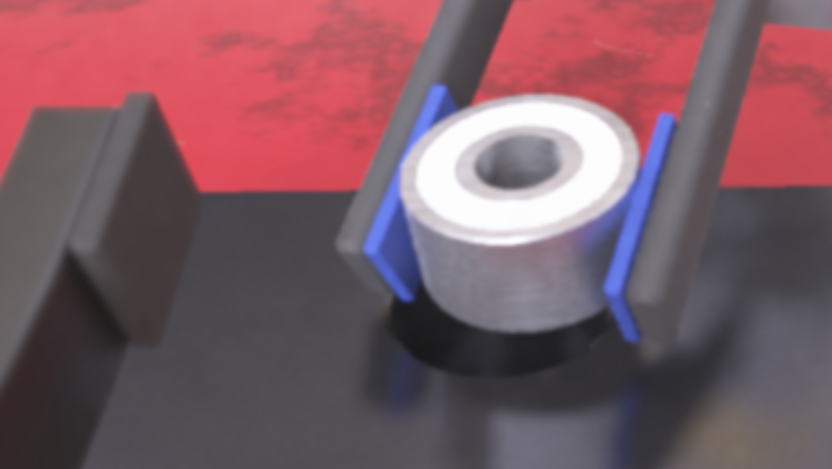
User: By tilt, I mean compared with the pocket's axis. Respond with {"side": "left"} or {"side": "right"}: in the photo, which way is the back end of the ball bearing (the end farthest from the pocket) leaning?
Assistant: {"side": "left"}
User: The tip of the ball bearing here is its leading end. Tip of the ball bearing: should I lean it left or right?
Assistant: Left.
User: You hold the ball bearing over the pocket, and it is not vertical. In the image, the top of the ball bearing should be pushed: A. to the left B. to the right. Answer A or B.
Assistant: B
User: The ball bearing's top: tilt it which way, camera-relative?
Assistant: Away from the camera.
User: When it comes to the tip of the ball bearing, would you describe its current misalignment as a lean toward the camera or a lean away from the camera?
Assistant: Away
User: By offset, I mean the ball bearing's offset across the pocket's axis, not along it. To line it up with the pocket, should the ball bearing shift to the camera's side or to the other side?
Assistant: the other side
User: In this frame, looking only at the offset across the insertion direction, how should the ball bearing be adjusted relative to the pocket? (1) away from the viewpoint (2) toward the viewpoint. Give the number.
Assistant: 1
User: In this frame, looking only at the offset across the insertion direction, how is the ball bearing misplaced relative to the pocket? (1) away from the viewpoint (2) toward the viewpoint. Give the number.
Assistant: 2
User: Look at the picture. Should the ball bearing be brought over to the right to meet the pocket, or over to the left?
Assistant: left
